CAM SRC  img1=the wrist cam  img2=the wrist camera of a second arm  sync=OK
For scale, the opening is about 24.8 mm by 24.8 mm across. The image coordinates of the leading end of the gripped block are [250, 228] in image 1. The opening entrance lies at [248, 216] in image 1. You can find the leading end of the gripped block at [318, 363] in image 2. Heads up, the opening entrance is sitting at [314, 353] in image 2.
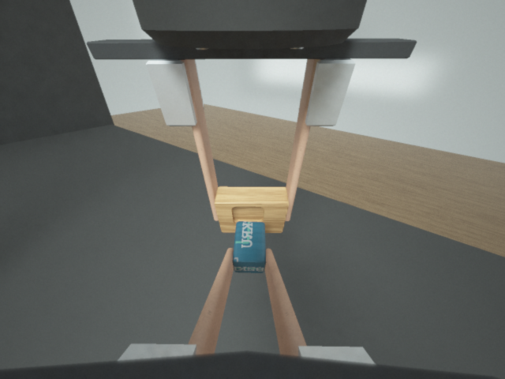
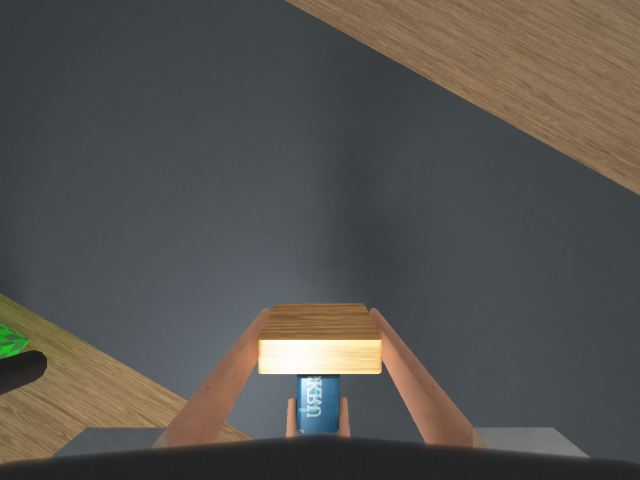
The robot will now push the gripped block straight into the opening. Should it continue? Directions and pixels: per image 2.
No. Shift the gripped block 2 mm left and 4 mm towards the camera. Then slide it straight in.
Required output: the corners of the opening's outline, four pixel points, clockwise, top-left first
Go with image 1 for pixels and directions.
[230, 206], [264, 206], [263, 224], [233, 224]
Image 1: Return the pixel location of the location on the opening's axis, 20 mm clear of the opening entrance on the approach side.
[247, 239]
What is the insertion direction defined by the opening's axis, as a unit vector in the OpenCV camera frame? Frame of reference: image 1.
[0.01, -0.74, 0.67]
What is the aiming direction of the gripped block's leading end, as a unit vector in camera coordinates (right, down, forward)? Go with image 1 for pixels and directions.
[0.02, -0.73, 0.68]
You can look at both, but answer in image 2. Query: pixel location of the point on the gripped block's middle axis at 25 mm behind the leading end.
[317, 407]
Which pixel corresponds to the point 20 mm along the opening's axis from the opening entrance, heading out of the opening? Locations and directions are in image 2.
[314, 390]
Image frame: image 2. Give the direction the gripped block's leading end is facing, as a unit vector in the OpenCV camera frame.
[0.01, -1.00, -0.08]
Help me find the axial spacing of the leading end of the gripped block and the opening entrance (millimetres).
8 mm
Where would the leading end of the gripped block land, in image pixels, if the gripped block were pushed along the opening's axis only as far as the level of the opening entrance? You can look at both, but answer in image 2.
[318, 348]
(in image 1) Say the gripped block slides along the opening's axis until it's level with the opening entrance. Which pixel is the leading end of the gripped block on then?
[250, 219]
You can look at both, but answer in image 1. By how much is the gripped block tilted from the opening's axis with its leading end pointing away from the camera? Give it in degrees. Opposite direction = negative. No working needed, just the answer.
0.4
